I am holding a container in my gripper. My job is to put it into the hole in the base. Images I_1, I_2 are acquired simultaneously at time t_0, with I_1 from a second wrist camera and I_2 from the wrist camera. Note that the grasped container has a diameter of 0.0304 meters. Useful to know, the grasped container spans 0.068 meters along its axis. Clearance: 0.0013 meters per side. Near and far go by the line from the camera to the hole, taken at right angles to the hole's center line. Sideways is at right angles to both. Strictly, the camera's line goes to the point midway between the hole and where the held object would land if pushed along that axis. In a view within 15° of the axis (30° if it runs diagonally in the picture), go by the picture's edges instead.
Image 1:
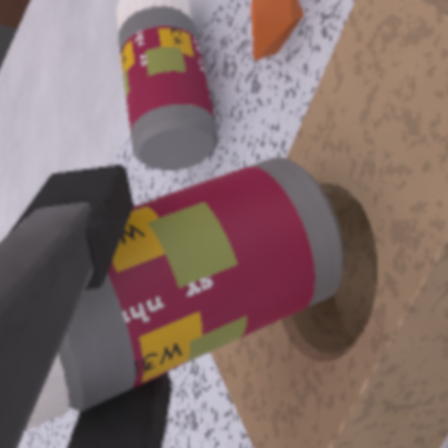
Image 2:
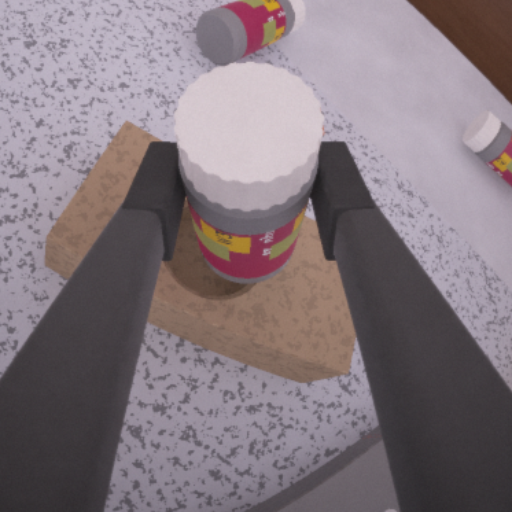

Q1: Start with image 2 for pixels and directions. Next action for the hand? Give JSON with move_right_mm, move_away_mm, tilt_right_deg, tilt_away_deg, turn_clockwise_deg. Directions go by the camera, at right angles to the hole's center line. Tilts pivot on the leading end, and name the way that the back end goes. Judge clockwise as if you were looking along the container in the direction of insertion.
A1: {"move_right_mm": -5.7, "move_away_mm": -7.3, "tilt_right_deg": 15, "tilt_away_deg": 18, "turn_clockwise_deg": 0}
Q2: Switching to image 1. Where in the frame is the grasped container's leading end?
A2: [305, 224]
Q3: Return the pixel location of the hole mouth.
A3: [320, 270]
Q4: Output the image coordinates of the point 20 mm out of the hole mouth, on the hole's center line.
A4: [237, 266]
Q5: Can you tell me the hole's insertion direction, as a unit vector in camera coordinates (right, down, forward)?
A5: [0.85, 0.13, 0.51]
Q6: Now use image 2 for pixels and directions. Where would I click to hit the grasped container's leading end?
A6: [247, 240]
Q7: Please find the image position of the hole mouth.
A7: [214, 246]
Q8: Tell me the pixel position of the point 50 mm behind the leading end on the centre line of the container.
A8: [248, 163]
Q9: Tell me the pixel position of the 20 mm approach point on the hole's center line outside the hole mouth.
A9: [238, 223]
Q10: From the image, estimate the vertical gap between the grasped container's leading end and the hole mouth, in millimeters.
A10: 5.4 mm
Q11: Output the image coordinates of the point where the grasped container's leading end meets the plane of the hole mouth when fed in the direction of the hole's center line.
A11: [240, 246]
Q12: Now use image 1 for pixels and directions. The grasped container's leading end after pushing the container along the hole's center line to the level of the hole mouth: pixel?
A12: [326, 226]
